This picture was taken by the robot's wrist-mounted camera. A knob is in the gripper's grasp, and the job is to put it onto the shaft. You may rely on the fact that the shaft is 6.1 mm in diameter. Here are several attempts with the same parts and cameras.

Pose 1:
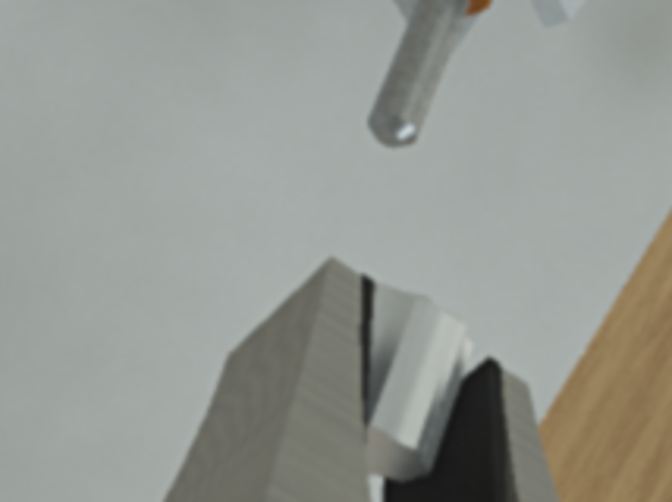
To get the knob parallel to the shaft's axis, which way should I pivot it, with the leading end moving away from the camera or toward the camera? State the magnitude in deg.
Away, 2 degrees

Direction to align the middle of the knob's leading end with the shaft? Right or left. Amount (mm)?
Left, 8.8 mm

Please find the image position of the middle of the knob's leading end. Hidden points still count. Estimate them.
(403, 320)

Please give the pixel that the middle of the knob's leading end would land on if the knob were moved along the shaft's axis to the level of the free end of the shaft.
(462, 161)

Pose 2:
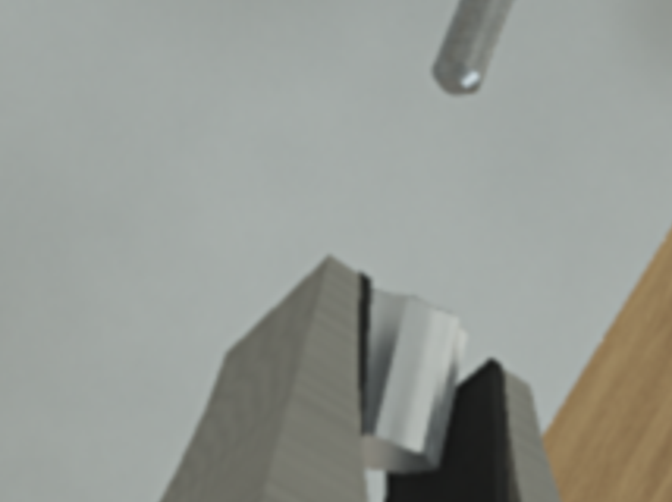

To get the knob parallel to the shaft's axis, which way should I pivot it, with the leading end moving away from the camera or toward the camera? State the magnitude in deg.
Away, 7 degrees

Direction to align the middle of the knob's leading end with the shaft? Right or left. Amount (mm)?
Left, 3.2 mm

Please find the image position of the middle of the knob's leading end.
(395, 315)

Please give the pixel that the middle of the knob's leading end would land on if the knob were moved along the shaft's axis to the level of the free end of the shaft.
(480, 91)

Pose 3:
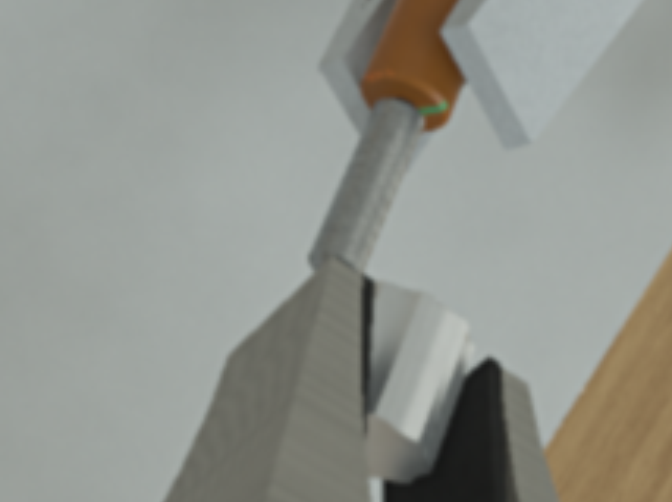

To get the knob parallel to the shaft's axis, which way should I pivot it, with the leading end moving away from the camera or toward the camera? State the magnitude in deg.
Toward, 5 degrees

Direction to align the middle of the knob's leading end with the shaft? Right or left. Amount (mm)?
Left, 9.3 mm

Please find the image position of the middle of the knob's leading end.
(405, 322)

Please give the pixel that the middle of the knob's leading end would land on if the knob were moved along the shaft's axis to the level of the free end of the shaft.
(408, 315)

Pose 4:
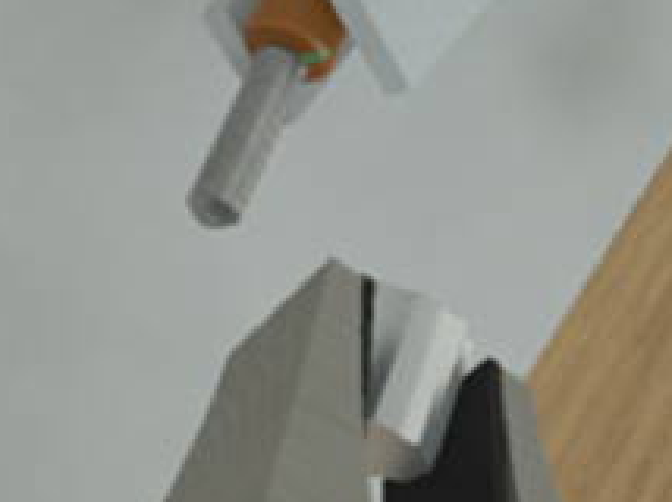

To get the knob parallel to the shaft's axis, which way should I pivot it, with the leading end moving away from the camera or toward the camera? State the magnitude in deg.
Toward, 1 degree

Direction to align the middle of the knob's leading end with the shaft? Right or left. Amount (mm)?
Left, 23.3 mm

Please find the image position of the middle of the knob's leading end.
(403, 320)

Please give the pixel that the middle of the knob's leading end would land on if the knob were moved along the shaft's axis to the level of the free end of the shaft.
(410, 300)

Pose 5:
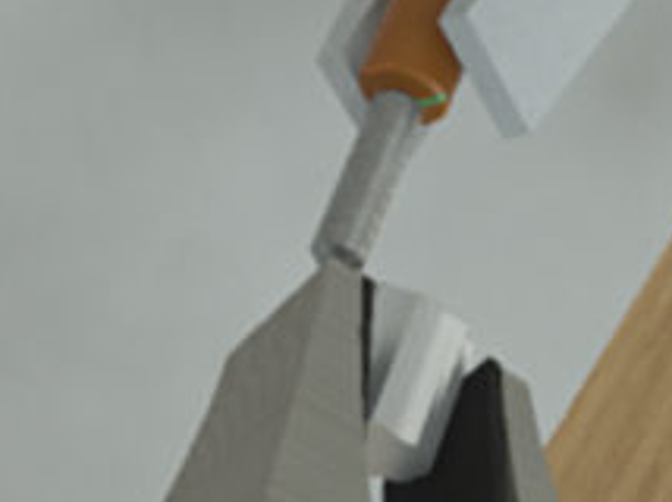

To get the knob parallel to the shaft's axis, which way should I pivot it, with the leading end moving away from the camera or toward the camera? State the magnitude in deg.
0 degrees

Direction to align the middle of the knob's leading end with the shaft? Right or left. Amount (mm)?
Left, 9.2 mm

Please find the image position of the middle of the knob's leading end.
(404, 321)

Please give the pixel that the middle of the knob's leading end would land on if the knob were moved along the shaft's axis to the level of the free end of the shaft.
(410, 306)

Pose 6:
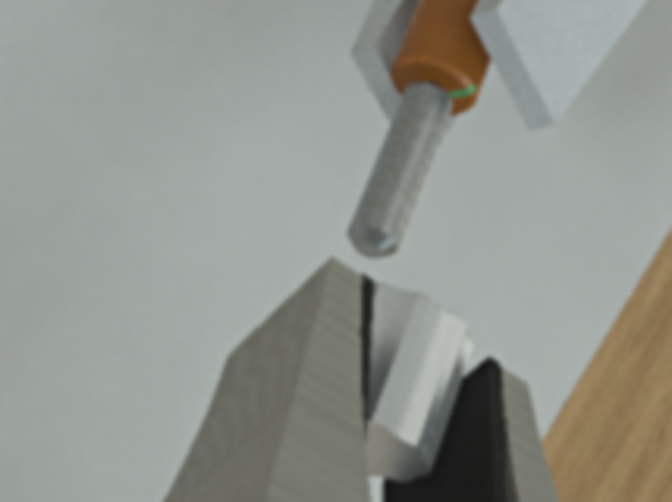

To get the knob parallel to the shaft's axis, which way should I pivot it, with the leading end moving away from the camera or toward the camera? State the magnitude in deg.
0 degrees

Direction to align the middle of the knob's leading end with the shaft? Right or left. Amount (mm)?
Left, 6.3 mm

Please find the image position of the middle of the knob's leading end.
(403, 320)

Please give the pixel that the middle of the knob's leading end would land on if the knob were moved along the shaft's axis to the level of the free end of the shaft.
(427, 256)

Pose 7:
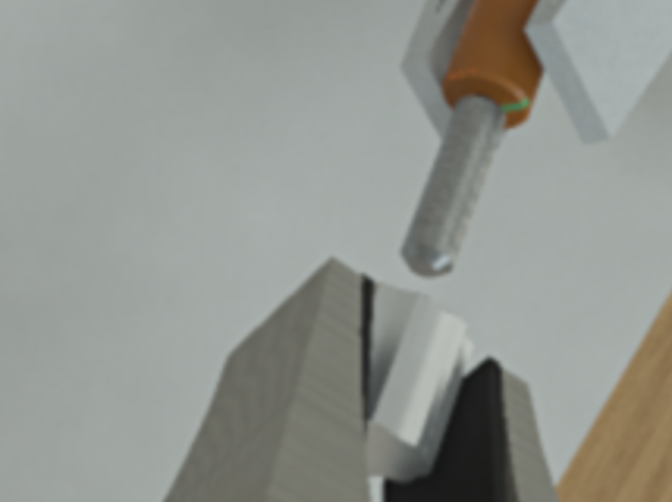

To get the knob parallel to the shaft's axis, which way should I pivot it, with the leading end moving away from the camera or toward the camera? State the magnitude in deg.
0 degrees

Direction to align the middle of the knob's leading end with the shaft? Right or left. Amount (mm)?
0.0 mm

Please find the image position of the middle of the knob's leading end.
(403, 320)

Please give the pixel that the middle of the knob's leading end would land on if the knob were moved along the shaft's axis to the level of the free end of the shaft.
(422, 269)
